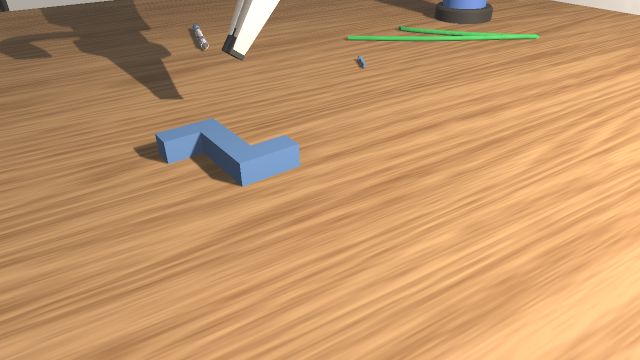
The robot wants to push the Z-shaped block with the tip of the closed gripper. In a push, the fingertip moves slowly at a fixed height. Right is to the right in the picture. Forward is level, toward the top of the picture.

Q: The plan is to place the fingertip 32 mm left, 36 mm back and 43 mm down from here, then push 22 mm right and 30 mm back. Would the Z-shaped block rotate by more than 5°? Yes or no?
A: No
